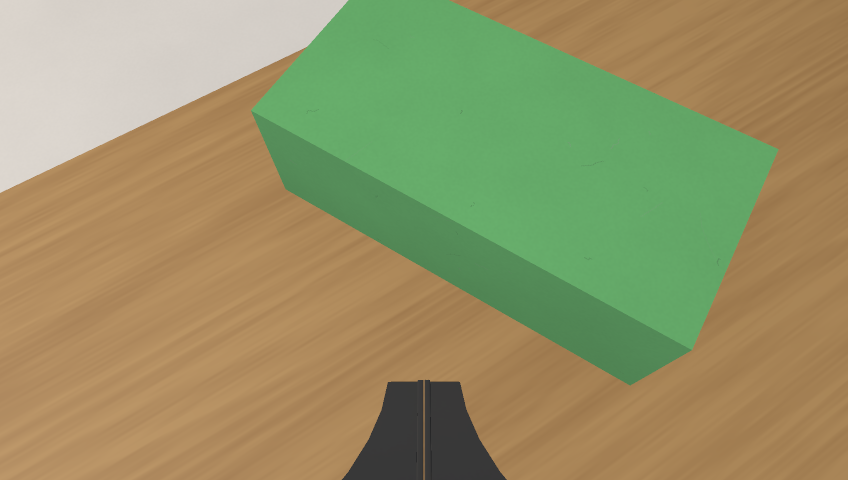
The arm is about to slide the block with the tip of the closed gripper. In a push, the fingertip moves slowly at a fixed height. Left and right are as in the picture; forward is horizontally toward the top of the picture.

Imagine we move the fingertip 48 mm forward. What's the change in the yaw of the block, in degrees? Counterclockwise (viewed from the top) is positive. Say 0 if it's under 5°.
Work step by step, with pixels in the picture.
The push goes from (423, 390) to (424, 196).
In the picture, it goes mostly up.
The center of mass is at (500, 171). Projected to the push's height, it's at (499, 178).
The push's line passes left of the center of mass.
Pushing up, left of the center of mass, turns it clockwise.
Answer: -16
